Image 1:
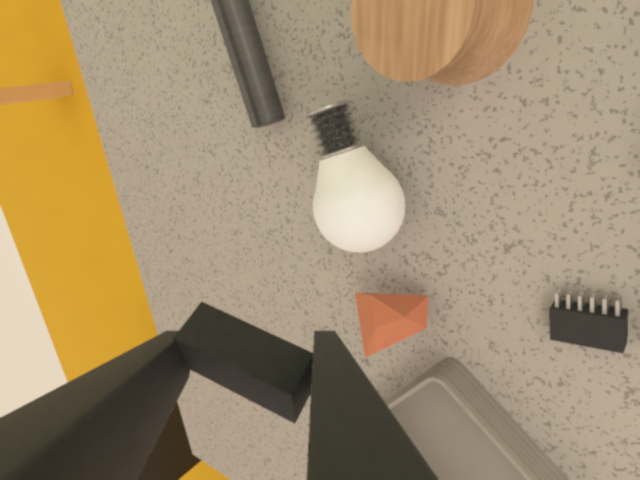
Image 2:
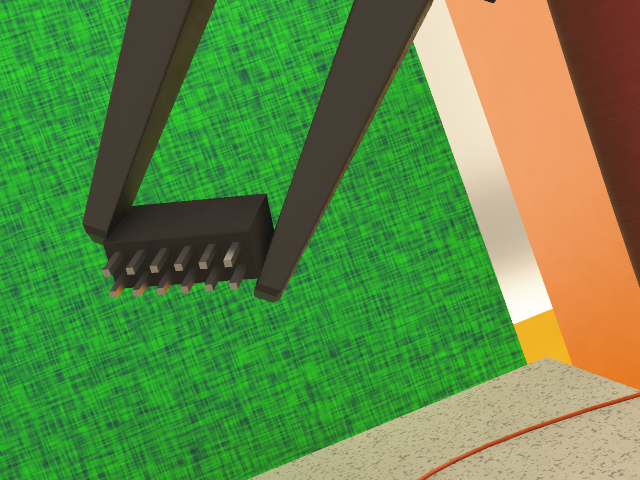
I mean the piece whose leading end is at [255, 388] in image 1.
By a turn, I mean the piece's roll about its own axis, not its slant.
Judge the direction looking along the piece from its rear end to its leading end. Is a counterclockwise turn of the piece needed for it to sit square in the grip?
yes
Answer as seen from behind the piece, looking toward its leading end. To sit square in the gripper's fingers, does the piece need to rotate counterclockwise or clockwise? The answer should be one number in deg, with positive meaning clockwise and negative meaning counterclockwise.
-26
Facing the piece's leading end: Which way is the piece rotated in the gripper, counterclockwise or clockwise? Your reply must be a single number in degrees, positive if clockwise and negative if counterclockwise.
-26
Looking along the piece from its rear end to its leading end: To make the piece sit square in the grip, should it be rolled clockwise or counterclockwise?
counterclockwise
